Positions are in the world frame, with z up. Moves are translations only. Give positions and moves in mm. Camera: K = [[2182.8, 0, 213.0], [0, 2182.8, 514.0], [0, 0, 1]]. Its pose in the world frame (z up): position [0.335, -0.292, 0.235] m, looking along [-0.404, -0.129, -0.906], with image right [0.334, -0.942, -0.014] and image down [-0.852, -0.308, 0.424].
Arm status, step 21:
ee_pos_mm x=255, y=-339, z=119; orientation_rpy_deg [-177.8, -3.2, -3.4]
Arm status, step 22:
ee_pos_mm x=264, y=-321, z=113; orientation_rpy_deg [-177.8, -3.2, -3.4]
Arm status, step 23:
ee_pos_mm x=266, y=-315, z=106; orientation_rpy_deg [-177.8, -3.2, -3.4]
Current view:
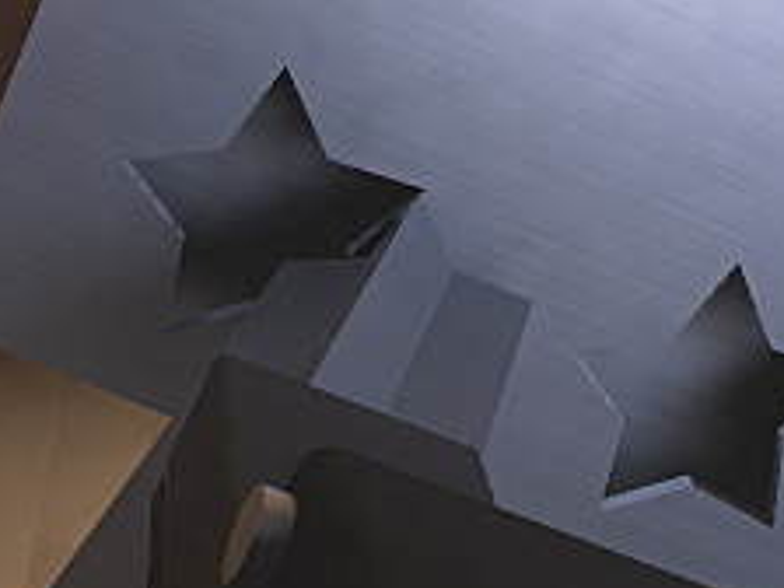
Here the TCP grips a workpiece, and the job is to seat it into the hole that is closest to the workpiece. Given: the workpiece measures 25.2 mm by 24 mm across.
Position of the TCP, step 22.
x=264, y=-321, z=113
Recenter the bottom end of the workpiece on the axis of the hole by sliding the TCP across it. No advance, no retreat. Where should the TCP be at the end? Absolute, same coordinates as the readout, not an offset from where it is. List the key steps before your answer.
Now at x=266, y=-315, z=106
Move by x=4, y=16, z=0
x: 266 + 4 = 270
y: -315 + 16 = -299
z: 106 + 0 = 106
=> x=270, y=-299, z=106
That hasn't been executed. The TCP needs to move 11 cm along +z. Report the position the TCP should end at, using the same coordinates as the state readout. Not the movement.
x=266, y=-315, z=216
